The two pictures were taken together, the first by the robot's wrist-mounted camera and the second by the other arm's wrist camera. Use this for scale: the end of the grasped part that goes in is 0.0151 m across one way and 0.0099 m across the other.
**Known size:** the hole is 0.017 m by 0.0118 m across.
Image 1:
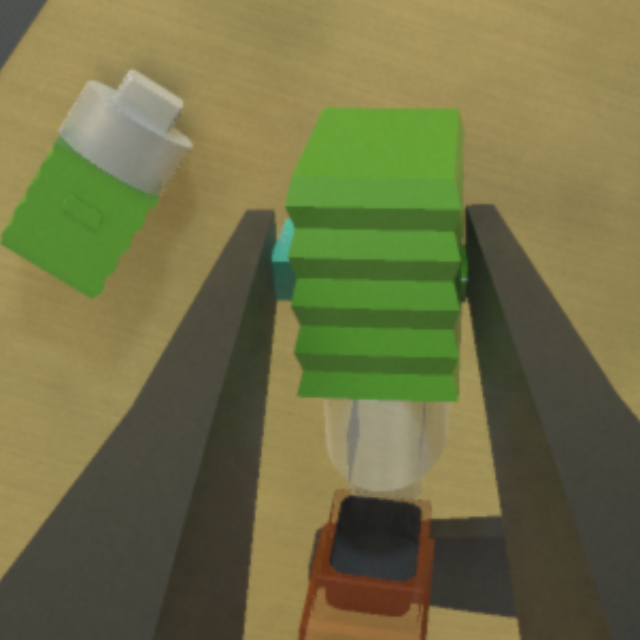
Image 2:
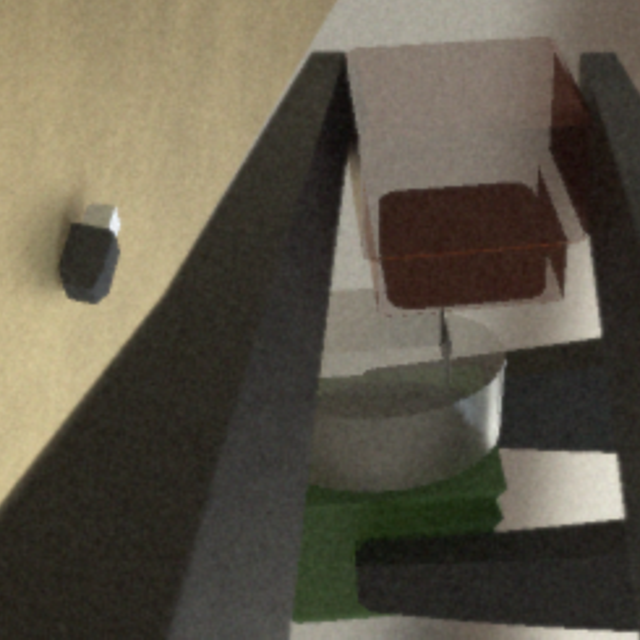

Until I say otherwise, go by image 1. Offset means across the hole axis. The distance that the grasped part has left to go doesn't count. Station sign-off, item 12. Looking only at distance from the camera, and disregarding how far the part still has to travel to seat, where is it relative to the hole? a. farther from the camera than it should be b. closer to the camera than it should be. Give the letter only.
a
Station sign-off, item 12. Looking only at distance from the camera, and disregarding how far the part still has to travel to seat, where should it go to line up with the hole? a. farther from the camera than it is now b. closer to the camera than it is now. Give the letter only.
b
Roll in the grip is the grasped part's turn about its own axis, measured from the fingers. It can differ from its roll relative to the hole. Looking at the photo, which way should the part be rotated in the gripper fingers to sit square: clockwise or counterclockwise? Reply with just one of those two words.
counterclockwise
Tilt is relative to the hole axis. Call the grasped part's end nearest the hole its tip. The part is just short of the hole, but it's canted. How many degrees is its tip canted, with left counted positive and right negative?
-7°
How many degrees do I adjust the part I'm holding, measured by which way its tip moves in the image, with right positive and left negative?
-7°
